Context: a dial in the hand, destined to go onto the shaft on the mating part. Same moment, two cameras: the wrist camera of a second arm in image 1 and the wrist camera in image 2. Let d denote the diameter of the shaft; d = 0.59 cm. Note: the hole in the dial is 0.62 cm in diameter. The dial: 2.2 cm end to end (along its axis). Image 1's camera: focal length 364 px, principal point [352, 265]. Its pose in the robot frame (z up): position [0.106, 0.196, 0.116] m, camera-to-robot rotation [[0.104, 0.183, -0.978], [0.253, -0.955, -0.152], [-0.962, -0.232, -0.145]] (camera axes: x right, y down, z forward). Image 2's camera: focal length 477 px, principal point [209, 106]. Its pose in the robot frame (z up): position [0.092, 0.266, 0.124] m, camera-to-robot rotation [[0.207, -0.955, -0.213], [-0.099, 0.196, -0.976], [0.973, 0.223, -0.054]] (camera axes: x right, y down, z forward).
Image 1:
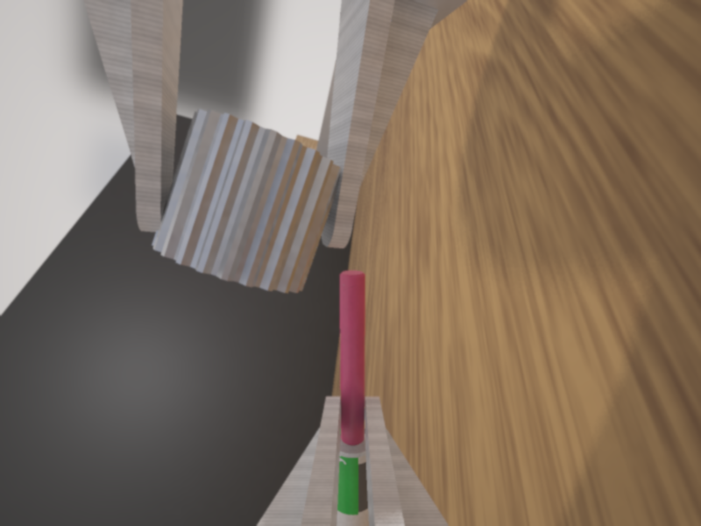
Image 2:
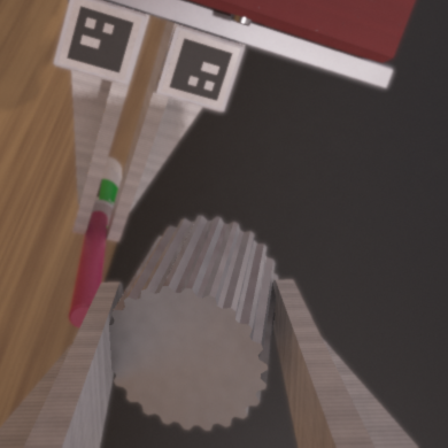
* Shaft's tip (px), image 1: [352, 272]
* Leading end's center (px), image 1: [232, 266]
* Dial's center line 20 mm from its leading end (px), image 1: [268, 159]
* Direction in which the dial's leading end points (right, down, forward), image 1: [-0.34, 0.94, 0.06]
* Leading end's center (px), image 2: [211, 275]
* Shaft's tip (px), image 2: [83, 317]
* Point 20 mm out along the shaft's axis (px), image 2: [70, 399]
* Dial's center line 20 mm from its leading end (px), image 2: [186, 349]
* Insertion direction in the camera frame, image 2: [-0.15, -0.25, 0.96]
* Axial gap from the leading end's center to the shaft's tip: 4.7 mm
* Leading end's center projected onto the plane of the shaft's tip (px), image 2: [208, 262]
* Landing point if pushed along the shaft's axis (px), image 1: [234, 292]
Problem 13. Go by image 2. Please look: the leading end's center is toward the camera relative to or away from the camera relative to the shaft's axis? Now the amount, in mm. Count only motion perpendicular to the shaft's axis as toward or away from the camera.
Toward, 10.1 mm
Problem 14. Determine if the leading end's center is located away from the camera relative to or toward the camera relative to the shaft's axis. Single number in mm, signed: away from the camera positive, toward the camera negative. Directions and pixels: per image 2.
-10.1
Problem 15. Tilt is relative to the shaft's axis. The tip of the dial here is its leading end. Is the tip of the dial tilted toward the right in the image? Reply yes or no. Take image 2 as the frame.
yes
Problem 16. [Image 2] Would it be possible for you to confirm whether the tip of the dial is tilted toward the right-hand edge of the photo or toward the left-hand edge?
It is tilted toward the right-hand edge.
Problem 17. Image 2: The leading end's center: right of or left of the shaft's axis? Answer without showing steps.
Right
